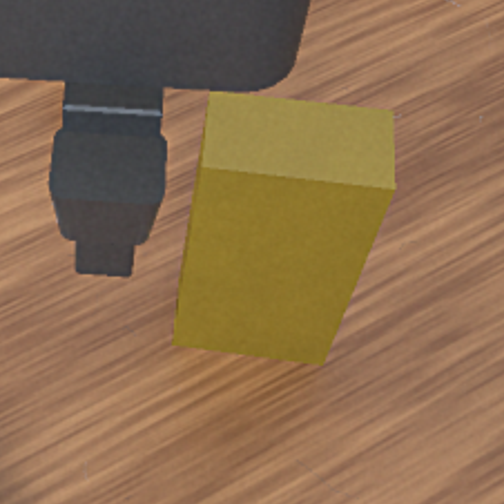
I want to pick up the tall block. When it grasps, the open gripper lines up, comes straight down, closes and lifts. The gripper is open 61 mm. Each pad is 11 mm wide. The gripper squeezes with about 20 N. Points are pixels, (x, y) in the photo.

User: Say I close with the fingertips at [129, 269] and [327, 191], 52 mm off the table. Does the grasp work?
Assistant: No.
